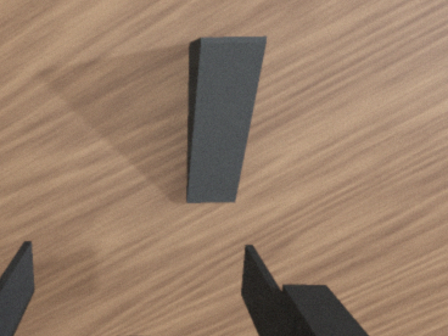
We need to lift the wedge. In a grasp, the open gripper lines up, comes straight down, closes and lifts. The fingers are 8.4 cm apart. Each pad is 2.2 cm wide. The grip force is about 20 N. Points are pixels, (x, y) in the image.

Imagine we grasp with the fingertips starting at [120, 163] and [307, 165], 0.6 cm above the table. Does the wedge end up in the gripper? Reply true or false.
true
